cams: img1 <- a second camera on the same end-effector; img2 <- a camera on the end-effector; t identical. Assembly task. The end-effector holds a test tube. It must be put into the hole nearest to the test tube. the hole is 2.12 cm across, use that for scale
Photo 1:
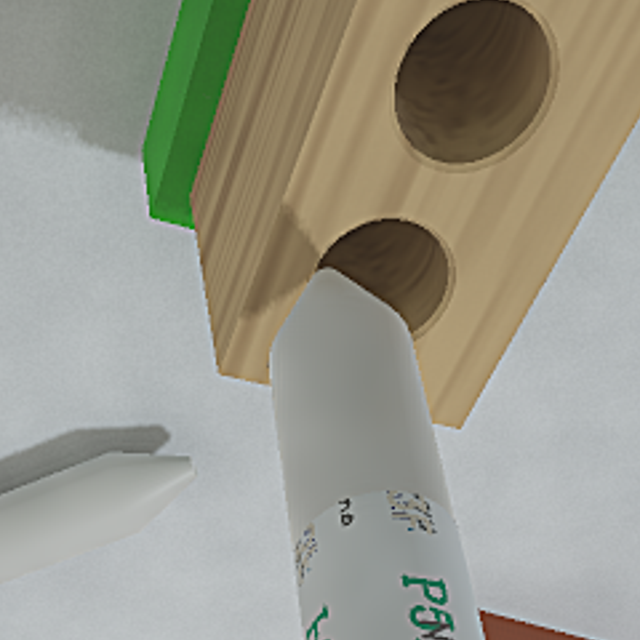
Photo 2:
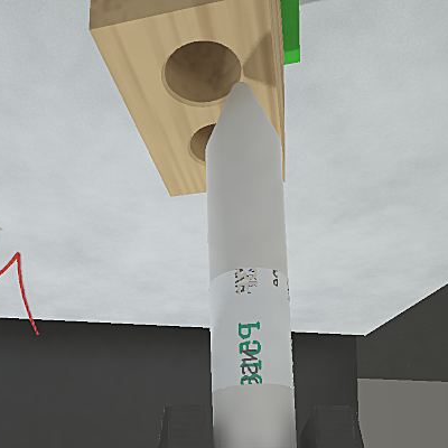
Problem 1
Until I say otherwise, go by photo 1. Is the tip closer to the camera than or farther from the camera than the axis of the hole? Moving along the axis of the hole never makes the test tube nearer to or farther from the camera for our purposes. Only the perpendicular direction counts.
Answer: closer

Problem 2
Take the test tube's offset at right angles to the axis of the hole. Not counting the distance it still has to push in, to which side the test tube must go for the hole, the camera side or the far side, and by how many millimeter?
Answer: To the far side, 7.1 mm.

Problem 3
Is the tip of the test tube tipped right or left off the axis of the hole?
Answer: right
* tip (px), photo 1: [326, 284]
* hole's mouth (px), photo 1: [381, 288]
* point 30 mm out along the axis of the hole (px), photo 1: [418, 414]
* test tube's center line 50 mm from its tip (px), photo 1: [370, 520]
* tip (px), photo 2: [240, 89]
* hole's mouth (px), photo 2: [202, 76]
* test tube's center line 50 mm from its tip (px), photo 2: [247, 262]
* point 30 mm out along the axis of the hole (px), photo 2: [201, 178]
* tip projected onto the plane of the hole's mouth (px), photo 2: [240, 73]
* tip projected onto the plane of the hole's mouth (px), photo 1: [321, 265]
